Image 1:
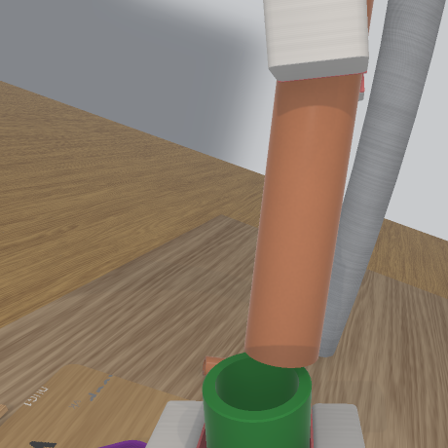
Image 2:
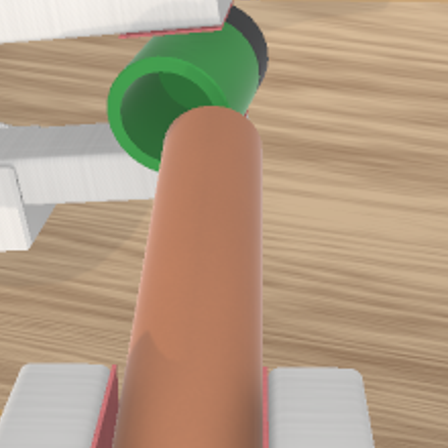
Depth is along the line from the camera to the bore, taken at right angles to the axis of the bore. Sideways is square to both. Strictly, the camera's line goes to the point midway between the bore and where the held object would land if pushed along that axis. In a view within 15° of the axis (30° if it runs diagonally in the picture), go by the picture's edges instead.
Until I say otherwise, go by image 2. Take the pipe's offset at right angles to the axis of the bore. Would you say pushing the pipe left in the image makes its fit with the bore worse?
No
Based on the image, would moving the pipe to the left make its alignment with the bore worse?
No
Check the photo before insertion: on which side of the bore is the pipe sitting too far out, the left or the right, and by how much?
The right, 11.6 mm
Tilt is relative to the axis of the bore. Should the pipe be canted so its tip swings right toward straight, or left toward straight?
Right
